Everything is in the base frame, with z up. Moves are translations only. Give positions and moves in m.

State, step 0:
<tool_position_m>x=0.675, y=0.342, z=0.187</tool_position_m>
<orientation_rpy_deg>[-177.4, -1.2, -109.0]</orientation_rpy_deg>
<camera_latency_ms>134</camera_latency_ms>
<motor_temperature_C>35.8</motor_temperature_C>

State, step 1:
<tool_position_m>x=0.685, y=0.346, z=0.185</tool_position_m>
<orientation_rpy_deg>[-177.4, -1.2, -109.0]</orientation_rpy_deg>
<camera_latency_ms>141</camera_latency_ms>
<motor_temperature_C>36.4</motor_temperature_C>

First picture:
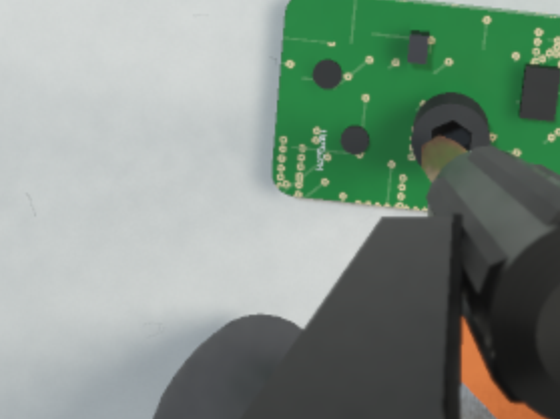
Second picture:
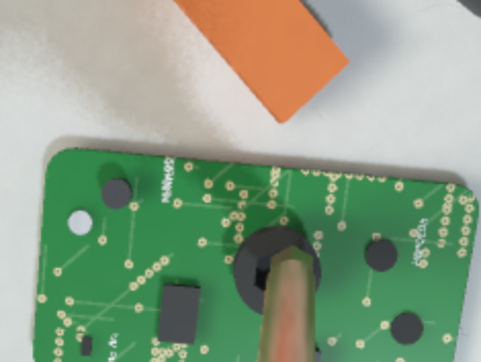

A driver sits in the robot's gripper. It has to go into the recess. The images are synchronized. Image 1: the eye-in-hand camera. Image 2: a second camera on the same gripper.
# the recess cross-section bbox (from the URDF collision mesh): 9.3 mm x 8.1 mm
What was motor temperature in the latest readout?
36.4 C
